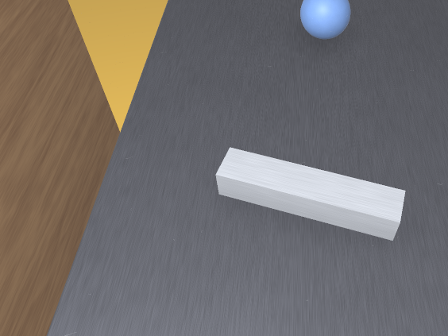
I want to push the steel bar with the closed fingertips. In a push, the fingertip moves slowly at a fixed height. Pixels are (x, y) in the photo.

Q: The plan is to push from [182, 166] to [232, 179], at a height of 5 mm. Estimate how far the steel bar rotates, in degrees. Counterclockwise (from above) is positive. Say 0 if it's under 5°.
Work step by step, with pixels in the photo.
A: In the photo, it goes mostly right.
The center of mass is at [308, 192]. Projected to the push's height, it's at [308, 199].
The push's line passes through the center of mass.
Pushing right, through the center of mass, slides it with almost no turn.
Answer: 0
